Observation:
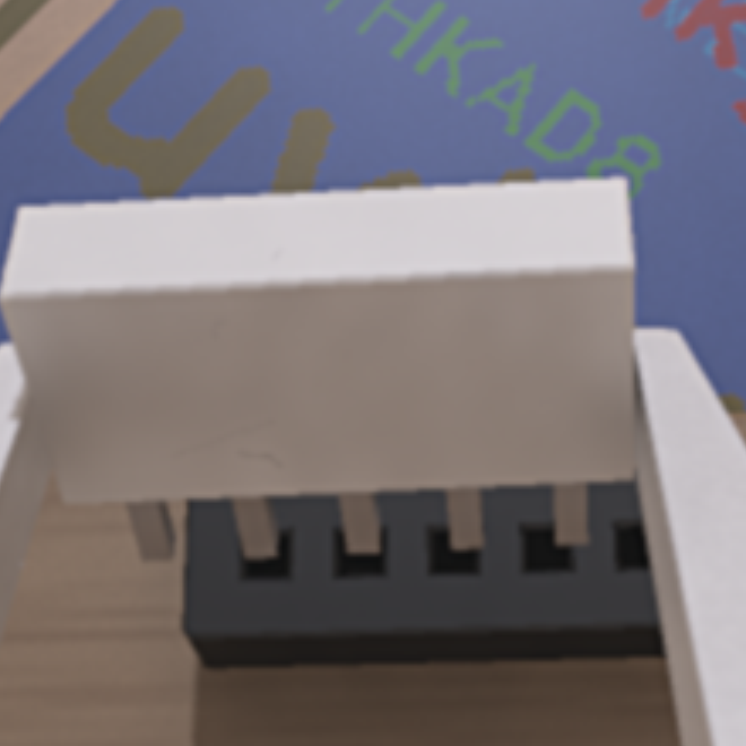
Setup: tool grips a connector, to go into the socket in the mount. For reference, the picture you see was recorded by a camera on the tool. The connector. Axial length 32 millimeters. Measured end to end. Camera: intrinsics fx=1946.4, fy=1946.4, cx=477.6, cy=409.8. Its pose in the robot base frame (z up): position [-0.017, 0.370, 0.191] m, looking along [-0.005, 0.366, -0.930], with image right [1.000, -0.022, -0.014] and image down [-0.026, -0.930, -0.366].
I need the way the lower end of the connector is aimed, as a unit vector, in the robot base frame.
[0.03, -0.37, -0.93]

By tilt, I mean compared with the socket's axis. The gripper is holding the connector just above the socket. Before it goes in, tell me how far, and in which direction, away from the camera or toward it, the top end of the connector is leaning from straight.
22 degrees, away from the camera

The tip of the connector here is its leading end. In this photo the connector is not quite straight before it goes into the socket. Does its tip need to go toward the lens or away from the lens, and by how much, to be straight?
Away from the lens, 22°

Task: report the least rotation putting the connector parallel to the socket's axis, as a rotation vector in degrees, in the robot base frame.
[22, 2, 0]

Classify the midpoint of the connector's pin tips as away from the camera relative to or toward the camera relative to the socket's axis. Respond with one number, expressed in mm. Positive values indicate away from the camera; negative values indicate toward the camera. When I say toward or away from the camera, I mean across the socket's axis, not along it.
-2.9

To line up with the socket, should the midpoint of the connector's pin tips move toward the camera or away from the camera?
Away

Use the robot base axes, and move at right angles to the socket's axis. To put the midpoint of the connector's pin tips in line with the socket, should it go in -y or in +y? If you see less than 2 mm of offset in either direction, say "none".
+y
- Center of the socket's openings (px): [453, 550]
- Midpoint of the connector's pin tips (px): [364, 540]
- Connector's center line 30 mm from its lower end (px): [320, 253]
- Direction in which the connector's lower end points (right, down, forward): [0.06, 0.68, 0.73]
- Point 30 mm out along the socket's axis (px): [443, 423]

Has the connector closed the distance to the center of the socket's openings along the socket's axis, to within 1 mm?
No
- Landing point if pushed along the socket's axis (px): [376, 595]
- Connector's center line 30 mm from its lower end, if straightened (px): [332, 396]
